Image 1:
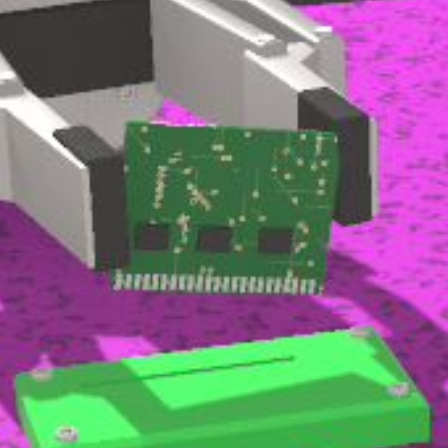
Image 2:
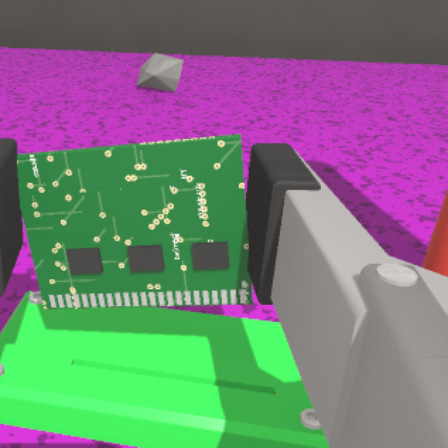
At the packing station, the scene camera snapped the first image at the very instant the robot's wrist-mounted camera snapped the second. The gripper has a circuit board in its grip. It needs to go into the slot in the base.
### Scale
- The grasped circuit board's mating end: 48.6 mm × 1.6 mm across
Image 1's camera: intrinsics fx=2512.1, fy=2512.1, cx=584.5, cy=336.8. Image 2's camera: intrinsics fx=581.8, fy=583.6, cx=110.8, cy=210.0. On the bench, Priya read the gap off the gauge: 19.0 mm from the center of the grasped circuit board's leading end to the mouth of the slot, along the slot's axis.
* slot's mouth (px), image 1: [189, 371]
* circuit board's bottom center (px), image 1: [216, 291]
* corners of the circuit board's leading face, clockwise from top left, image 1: [110, 287], [317, 293], [319, 295], [111, 290]
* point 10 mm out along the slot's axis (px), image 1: [187, 331]
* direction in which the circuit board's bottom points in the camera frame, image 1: [-0.17, 0.92, 0.34]
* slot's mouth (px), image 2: [170, 375]
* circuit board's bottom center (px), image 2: [144, 305]
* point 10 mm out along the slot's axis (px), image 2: [172, 341]
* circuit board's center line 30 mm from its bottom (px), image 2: [125, 184]
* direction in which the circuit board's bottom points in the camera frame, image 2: [0.16, 0.91, 0.39]
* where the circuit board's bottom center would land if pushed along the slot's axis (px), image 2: [142, 371]
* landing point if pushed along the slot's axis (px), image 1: [219, 368]
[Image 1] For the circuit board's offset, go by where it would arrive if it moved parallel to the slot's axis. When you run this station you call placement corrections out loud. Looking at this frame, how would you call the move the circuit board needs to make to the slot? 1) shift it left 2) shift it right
1
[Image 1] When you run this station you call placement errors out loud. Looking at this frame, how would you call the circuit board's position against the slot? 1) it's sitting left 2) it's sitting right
2
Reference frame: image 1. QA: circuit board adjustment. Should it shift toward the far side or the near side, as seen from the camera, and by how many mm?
Near side, 1.1 mm
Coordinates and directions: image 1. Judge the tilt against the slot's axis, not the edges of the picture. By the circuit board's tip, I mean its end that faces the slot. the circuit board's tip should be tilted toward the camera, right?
no
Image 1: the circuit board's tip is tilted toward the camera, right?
yes
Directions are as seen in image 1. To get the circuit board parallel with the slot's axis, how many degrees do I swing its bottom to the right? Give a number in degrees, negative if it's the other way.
9.1
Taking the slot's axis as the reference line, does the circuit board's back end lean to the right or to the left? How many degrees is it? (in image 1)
right, 9.1 degrees
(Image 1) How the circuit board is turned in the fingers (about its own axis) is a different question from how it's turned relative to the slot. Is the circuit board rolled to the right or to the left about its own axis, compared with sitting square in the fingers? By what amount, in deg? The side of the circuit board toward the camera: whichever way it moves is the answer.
left, 9.0 degrees
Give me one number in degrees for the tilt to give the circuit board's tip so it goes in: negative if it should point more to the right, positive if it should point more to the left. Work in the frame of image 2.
+9.4°
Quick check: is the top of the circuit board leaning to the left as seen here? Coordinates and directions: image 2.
Yes.
